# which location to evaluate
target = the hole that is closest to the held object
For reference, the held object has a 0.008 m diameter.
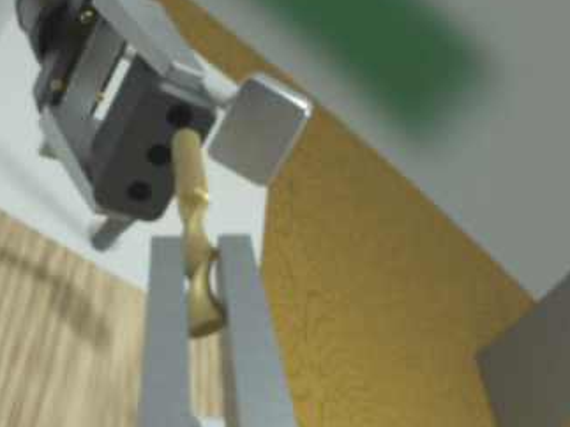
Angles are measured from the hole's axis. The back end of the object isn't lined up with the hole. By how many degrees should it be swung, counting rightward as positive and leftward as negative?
+6°

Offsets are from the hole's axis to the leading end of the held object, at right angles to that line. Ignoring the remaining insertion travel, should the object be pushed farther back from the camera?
Yes.

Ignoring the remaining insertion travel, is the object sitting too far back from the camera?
No.
